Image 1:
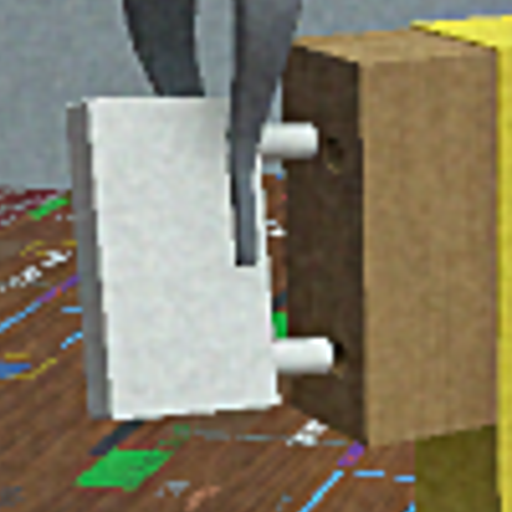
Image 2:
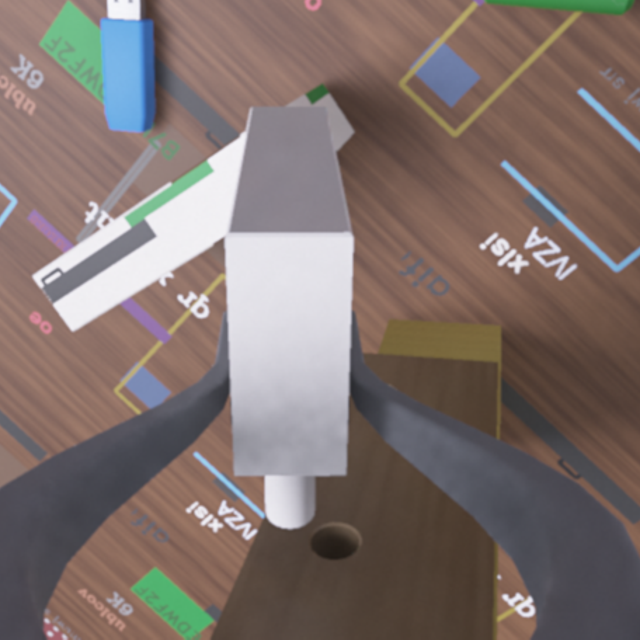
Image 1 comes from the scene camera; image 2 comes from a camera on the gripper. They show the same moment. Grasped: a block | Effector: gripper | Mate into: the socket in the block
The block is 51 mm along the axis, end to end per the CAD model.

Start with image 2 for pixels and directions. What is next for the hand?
Tilt the block's rear end 3° left and 4° farther from the camera, pivoting on its leading end. Twist it 15° clockwise, as seen from its rear end. Shift the block 12.7 mm right and 2.8 mm farther from the camera. Then push it straight in.
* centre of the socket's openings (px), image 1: x=336, y=257
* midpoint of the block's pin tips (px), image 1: x=319, y=248
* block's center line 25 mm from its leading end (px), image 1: x=208, y=254
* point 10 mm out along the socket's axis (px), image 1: x=295, y=263
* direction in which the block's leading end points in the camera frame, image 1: [0.82, -0.07, 0.57]
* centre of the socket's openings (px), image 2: x=360, y=455
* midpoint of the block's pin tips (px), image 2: x=289, y=420
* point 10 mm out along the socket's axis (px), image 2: x=358, y=409
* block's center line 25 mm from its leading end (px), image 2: x=289, y=298
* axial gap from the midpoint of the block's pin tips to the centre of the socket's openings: 10.1 mm
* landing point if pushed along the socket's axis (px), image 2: x=293, y=467
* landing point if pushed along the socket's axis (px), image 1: x=360, y=242
